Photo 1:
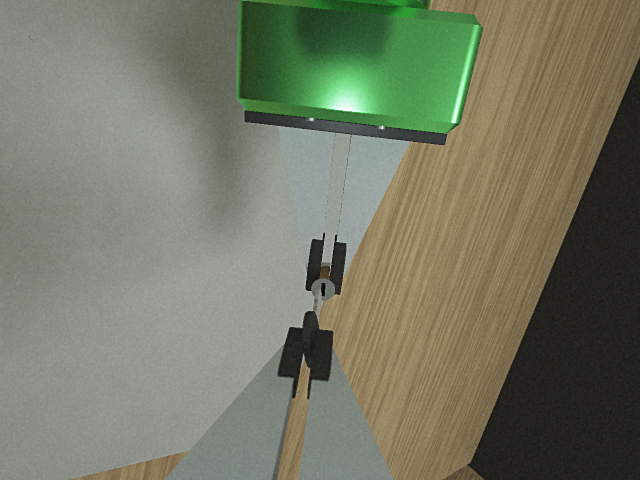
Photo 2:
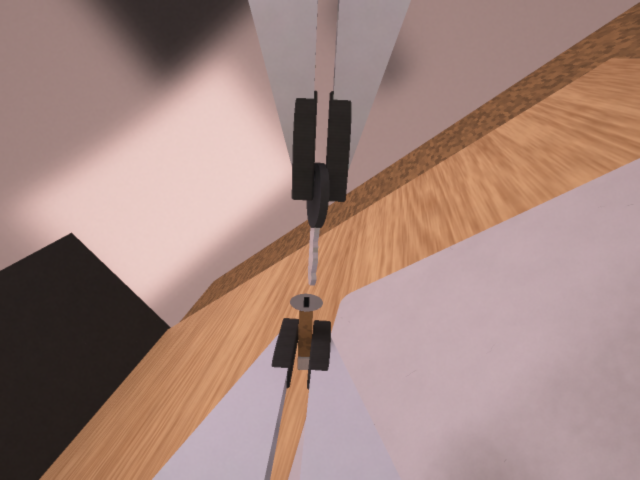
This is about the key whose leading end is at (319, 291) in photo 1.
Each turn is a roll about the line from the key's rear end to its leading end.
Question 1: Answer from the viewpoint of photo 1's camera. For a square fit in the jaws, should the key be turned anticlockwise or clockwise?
clockwise

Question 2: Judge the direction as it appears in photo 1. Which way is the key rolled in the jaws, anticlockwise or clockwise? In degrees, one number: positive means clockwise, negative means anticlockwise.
-12.1

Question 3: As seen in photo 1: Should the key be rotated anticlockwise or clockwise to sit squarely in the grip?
clockwise
